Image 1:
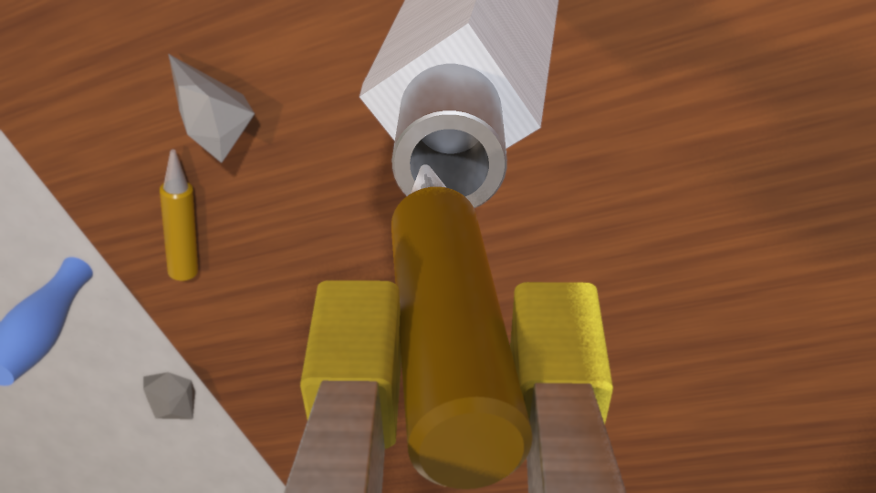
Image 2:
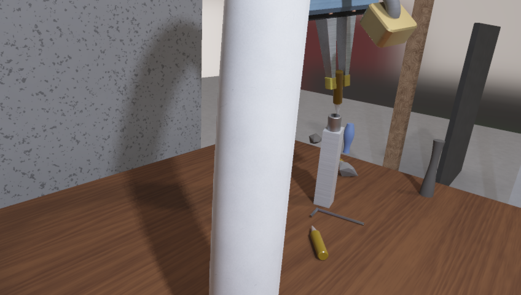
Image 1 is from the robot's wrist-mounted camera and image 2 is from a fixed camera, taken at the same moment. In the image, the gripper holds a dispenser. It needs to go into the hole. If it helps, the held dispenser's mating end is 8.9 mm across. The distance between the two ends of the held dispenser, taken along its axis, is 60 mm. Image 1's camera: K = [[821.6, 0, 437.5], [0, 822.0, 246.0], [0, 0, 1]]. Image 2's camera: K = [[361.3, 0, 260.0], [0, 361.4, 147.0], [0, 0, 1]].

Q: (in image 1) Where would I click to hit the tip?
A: (425, 169)
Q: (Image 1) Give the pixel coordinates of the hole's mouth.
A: (449, 165)
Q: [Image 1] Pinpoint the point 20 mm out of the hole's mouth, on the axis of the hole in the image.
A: (447, 233)
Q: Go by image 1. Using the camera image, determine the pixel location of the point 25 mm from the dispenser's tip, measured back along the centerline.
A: (439, 254)
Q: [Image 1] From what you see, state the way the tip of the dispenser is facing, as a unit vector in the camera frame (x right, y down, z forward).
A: [-0.09, -0.52, 0.85]
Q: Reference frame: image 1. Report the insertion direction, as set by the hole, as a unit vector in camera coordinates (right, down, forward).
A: [0.02, -0.55, 0.84]
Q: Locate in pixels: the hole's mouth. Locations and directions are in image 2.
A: (335, 115)
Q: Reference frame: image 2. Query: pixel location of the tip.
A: (337, 114)
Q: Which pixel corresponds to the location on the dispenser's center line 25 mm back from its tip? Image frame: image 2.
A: (337, 96)
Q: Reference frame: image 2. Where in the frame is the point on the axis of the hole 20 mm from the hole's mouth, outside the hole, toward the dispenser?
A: (336, 101)
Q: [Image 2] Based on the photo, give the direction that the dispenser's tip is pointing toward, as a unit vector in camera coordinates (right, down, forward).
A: [0.09, 0.83, 0.55]
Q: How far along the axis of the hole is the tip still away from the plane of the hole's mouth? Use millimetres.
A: 1.3 mm
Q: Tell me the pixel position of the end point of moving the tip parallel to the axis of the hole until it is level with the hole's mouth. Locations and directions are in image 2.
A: (337, 114)
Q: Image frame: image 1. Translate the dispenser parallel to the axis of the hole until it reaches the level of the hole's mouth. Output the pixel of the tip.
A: (425, 165)
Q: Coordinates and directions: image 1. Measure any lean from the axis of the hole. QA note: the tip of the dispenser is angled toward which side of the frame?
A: Left
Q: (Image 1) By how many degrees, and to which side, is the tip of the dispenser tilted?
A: 6° to the left
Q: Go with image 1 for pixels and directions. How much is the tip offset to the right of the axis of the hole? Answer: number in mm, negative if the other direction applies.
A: -3.7
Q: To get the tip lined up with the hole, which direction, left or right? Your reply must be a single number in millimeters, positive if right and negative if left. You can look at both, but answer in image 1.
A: +3.7
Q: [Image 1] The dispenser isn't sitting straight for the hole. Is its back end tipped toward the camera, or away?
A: Toward
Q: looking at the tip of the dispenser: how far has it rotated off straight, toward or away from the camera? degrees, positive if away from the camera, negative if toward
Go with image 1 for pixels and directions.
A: +2°
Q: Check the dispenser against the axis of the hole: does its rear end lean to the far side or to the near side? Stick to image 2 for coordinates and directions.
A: Near side
